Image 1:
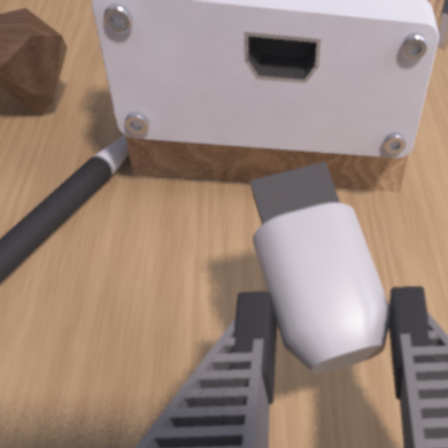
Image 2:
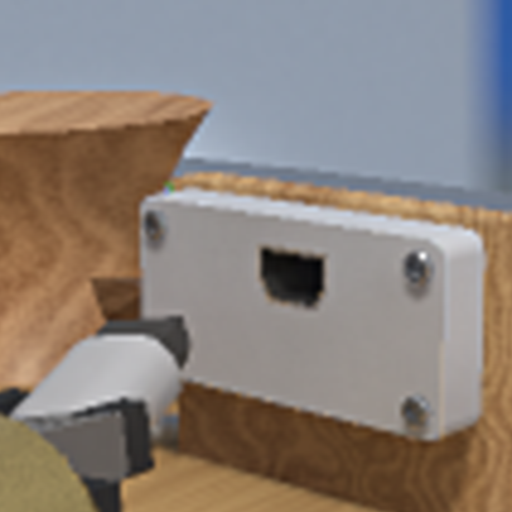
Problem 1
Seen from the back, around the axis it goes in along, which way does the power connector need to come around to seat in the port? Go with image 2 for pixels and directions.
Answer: Clockwise

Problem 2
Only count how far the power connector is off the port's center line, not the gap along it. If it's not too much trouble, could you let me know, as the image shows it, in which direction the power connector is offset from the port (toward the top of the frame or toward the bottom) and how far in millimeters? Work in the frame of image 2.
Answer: Toward the bottom of the frame, 5.0 mm

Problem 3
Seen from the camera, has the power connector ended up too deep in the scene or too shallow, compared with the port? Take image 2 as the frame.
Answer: Too shallow

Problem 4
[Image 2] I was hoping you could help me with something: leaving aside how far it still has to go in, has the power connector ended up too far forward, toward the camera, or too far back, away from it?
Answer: forward

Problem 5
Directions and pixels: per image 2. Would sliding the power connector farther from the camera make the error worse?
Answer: No

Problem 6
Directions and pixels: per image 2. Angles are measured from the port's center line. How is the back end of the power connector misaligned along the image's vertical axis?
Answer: Tilted down

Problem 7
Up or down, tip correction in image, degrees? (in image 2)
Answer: Down 21°

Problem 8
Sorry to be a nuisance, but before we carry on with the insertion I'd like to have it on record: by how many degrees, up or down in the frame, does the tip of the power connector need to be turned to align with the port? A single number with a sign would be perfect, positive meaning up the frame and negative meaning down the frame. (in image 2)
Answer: -21°

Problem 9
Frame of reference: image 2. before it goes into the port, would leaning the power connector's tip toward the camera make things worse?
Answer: no

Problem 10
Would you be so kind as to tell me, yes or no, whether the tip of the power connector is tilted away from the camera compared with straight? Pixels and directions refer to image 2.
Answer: Yes
